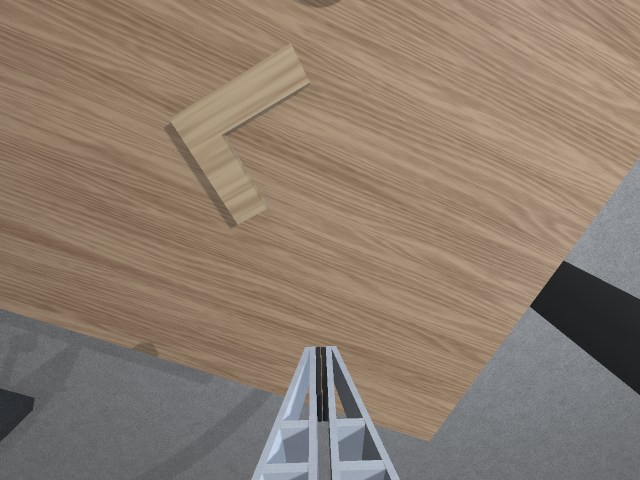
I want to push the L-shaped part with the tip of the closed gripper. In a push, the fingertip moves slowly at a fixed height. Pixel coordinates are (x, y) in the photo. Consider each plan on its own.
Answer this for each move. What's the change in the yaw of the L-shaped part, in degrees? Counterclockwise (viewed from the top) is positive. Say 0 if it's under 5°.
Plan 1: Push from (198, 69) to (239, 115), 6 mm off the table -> -14
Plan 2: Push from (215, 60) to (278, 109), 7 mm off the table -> -34
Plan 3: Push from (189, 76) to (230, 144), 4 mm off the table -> 18
